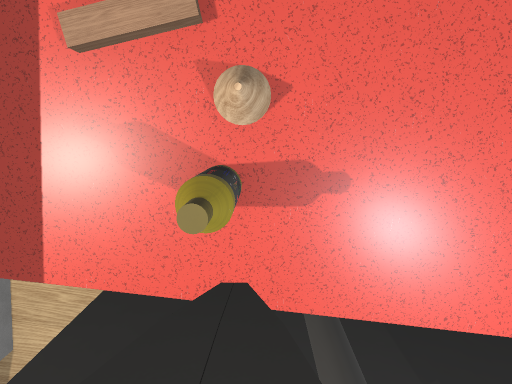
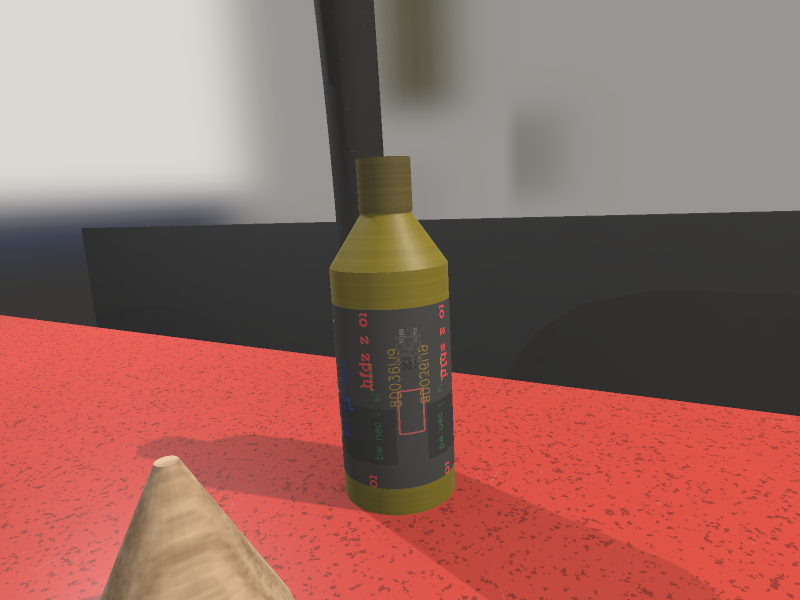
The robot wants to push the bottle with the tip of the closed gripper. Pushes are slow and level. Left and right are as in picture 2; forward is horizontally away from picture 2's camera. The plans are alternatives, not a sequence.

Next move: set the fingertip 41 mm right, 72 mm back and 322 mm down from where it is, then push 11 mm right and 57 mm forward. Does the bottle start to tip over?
No.

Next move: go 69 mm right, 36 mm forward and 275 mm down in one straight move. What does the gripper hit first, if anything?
The bottle

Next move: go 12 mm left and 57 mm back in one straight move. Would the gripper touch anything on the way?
No.
